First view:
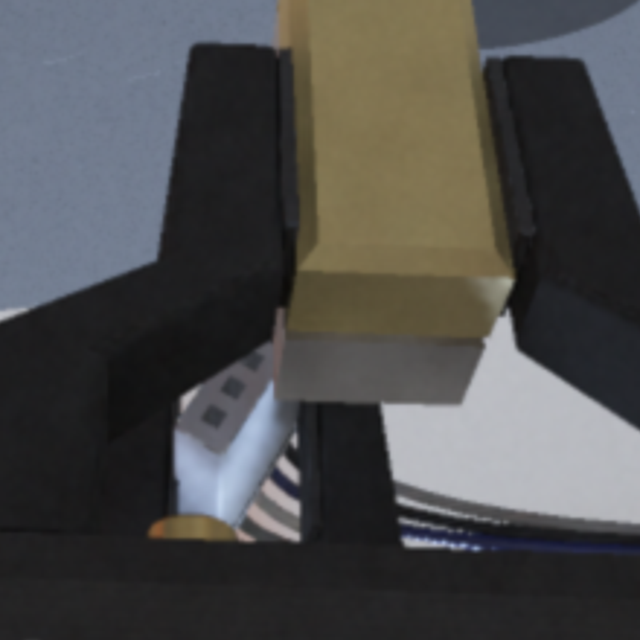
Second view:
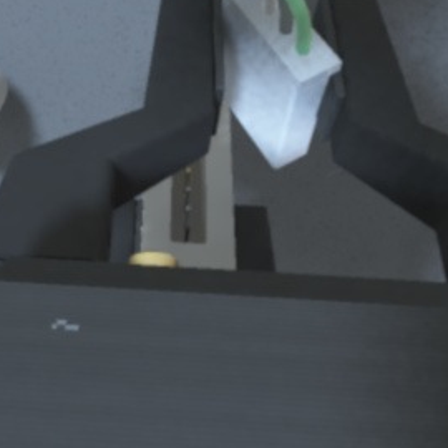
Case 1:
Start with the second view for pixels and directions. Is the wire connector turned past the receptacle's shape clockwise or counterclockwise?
counterclockwise

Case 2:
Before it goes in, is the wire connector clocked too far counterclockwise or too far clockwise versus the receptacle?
counterclockwise

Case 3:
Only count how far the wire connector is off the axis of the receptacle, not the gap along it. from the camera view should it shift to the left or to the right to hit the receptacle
to the left

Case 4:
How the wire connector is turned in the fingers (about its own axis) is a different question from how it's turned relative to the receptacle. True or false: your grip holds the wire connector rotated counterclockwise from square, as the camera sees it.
True

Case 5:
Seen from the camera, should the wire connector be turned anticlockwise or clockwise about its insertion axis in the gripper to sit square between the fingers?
Clockwise

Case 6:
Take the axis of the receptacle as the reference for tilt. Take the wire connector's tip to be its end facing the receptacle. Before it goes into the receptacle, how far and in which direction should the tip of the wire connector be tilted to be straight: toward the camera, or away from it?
3° toward the camera
